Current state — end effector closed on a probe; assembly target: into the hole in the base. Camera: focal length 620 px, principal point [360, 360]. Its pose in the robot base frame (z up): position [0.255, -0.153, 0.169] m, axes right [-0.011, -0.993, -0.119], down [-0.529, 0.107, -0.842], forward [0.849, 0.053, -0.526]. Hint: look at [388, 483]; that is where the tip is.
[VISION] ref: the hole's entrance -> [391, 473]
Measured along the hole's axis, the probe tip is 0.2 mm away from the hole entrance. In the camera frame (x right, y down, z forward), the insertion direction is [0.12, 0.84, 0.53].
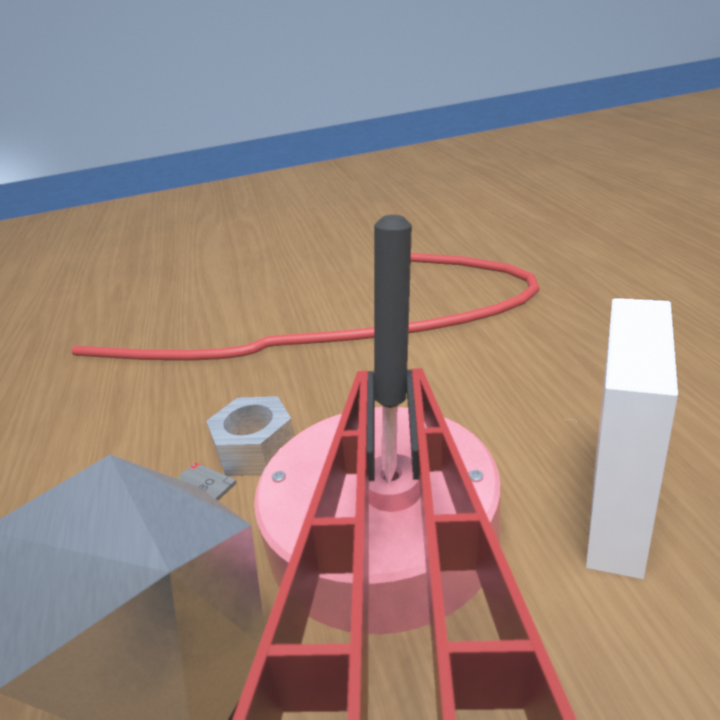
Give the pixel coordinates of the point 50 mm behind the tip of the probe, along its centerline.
[391, 339]

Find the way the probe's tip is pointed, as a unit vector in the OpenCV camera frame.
[0.01, 0.89, 0.45]

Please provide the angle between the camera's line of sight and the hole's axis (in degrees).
48 degrees

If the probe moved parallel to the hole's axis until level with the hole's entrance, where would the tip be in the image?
[388, 484]

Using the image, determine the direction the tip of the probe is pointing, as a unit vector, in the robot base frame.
[-0.09, 0.11, -0.99]

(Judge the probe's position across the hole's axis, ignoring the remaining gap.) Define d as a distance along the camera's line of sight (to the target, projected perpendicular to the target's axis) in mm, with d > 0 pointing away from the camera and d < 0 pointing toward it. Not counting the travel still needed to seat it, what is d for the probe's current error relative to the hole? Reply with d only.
-5

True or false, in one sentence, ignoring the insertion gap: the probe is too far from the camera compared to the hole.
False, it is not too far from the camera.

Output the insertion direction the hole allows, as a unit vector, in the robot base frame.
[0.00, 0.00, -1.00]

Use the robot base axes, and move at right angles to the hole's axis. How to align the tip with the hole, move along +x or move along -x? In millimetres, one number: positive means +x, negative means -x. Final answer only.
5

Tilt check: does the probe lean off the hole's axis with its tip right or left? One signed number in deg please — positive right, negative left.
-7

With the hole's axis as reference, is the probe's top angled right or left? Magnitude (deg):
right, 7 degrees

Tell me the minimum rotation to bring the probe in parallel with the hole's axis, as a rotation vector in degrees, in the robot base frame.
[-6, -5, 0]

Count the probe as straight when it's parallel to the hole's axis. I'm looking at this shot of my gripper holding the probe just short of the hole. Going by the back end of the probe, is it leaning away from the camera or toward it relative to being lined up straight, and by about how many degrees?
Away from the camera, 5°

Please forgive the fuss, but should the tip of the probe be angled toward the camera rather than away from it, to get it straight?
No

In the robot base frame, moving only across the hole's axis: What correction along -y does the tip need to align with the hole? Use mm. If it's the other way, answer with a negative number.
1

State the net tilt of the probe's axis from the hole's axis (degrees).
8 degrees
